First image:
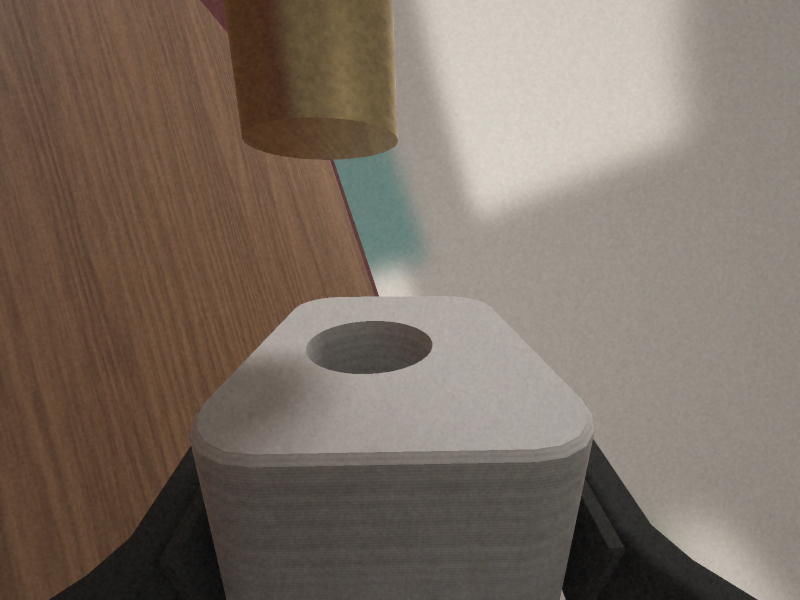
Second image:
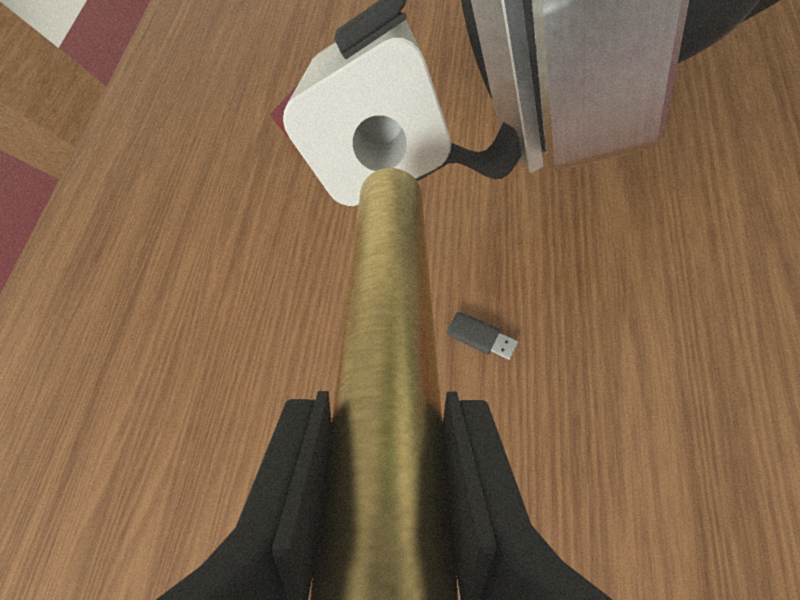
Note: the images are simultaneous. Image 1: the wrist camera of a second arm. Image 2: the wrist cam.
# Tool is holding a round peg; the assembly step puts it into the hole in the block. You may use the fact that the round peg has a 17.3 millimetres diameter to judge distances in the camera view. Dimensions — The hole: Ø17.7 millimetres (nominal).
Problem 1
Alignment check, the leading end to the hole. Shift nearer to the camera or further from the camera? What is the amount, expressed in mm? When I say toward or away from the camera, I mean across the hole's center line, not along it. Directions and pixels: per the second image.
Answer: nearer, 3.9 mm

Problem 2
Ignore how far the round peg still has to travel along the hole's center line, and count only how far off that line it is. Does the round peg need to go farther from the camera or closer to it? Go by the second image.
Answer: Closer to the camera, by 3.9 mm.

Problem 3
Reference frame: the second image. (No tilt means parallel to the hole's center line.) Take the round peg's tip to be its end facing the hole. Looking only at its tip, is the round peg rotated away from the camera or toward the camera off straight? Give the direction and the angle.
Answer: Toward the camera, 3°

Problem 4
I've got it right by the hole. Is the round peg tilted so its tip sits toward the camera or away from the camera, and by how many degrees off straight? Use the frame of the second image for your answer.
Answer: Tip toward the camera, 3°

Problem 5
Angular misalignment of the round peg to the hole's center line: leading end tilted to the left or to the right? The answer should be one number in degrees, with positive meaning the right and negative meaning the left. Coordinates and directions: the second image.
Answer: 3

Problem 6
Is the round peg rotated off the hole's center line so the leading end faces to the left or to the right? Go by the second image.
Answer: right

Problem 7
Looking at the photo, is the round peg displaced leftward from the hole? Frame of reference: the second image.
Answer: No
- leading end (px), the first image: (323, 143)
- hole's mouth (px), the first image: (370, 342)
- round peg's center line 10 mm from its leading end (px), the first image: (315, 44)
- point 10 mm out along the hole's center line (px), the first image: (368, 273)
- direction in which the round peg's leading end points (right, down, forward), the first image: [0.04, 0.98, 0.22]
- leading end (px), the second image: (390, 197)
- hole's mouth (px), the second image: (379, 145)
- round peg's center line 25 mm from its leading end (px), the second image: (390, 260)
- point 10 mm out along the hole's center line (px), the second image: (380, 158)
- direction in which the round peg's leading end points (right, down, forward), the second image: [-0.01, -0.78, 0.62]
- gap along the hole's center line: 25.6 mm
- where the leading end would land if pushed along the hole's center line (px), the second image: (388, 157)
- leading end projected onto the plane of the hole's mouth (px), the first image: (336, 344)

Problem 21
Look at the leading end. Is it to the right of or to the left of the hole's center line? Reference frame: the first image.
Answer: left

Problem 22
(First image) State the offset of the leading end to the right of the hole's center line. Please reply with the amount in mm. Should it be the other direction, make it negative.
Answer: -4.7
